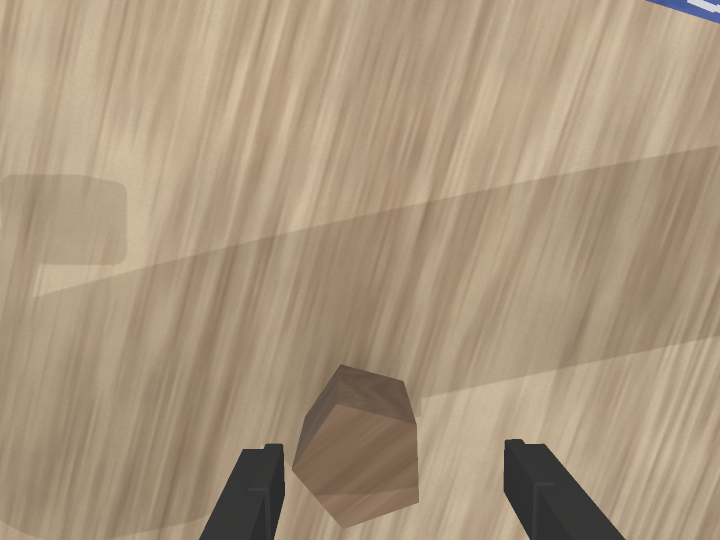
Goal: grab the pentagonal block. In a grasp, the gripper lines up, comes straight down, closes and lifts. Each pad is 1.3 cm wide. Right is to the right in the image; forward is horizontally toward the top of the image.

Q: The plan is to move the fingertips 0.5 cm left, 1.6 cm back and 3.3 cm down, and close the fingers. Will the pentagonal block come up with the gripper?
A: Yes

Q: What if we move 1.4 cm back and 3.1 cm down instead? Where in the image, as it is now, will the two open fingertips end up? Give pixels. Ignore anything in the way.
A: (299, 457) and (473, 453)

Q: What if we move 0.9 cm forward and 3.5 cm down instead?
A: (299, 392) and (472, 389)

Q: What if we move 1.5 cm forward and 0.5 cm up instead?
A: (280, 424) and (511, 420)

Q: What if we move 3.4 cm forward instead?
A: (282, 351) and (507, 347)

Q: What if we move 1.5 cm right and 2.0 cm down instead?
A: (339, 435) and (528, 432)

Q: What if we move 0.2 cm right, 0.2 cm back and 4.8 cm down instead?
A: (310, 406) and (469, 403)
